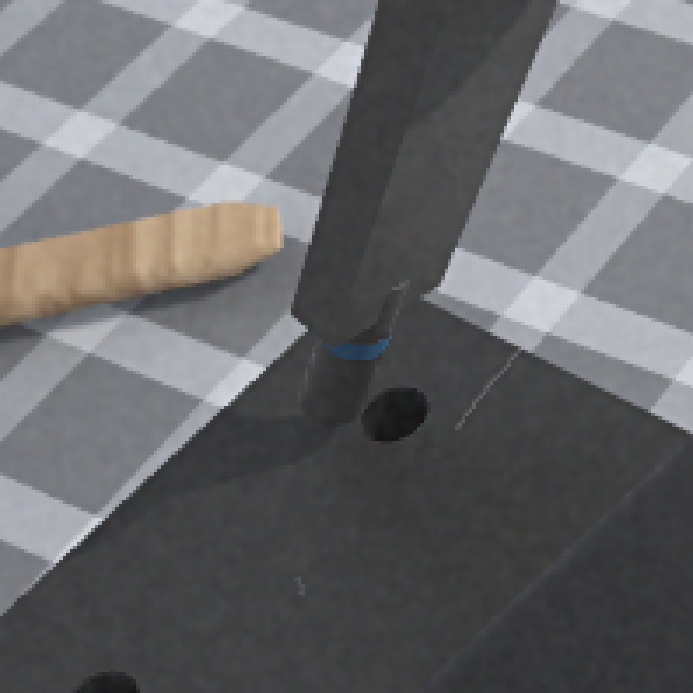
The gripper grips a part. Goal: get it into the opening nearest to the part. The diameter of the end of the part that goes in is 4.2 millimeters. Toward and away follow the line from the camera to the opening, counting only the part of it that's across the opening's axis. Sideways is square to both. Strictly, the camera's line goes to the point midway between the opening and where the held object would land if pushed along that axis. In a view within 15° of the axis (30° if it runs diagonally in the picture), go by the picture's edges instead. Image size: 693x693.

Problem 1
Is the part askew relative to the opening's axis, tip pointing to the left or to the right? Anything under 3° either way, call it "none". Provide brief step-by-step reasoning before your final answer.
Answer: Tip at x=330, y=403
30 mm back along its center line: x=446, y=72
If it were straight, that would be at x=168, y=79
The difference has a component of 254.8 px to the right
At about 18.03 px/mm, that's 254.8 / 18.03 = 14.1 mm
Its back end leans asin(14.1 / 30) = 28° that way, so its tip points to the left
Answer: Left
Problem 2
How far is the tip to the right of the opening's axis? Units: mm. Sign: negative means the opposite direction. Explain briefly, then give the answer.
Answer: Tip at x=330, y=403, opening at x=392, y=414
Gap along the axis ≈ 2.5 mm
Pushed straight in, it lands at x=341, y=426
Its miss has a component of 51.3 px to the left
Scale that way ≈ 15.69 px/mm
Offset = 51.3 / 15.69 = 3.3 mm
Answer: -3.3
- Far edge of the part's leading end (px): x=321, y=379
